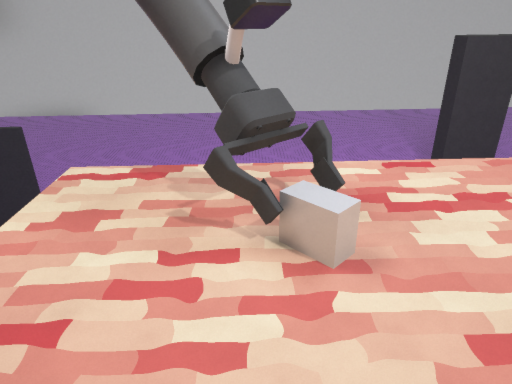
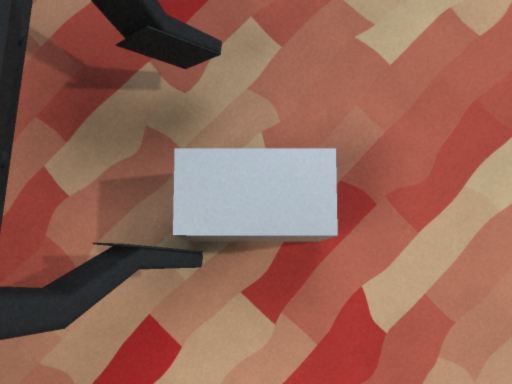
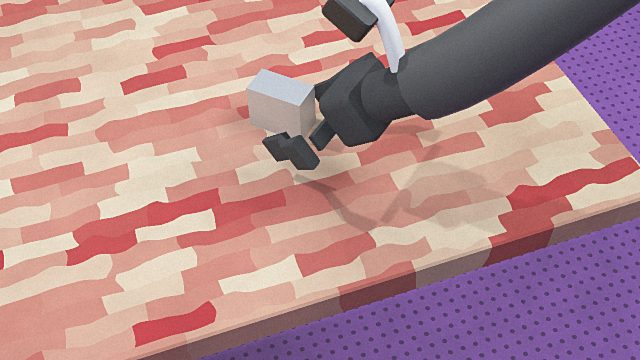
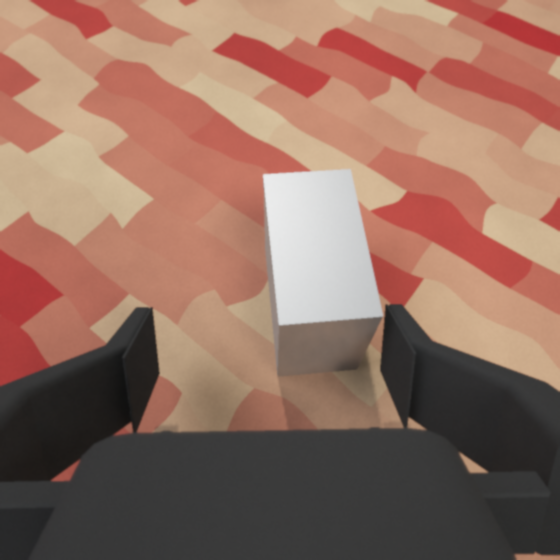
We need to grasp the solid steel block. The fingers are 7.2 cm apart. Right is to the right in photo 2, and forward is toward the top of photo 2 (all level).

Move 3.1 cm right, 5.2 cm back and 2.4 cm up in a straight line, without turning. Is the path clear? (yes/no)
no
